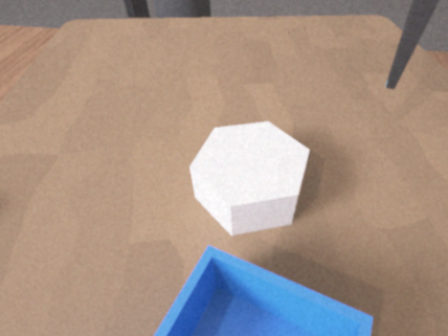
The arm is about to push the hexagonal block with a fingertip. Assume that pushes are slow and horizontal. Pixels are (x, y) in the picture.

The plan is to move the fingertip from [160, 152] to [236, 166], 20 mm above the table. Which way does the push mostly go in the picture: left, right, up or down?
right

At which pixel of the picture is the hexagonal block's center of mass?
[251, 174]

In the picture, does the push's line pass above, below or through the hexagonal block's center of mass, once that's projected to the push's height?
Through it

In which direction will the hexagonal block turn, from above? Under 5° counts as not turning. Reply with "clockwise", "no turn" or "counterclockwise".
no turn
